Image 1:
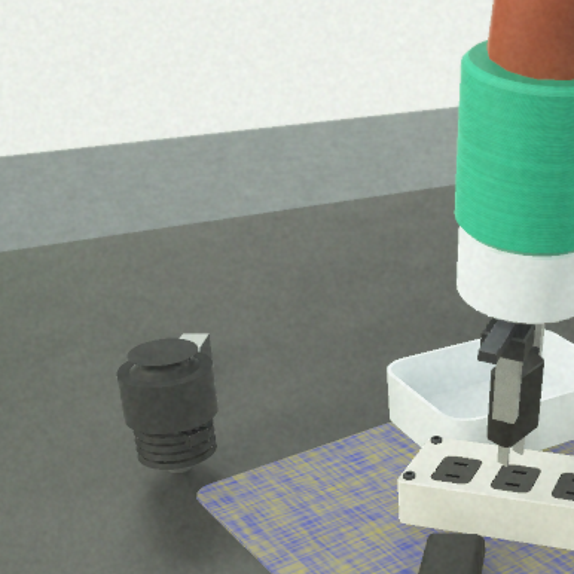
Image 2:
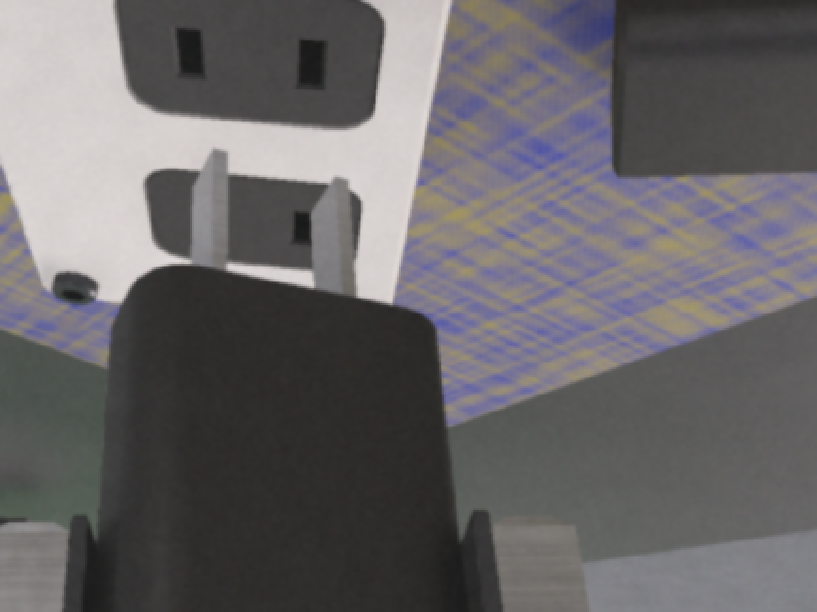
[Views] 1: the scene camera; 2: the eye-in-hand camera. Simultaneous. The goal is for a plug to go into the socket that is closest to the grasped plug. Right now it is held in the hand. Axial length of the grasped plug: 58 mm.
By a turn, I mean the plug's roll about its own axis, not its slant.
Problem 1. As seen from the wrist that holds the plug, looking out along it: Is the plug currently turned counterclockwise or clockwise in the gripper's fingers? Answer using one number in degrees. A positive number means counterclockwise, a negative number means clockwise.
-20.2

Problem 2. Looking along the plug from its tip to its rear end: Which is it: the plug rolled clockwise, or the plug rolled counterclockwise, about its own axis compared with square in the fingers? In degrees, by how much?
Counterclockwise, 20.2 degrees

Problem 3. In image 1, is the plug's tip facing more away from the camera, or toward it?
Away
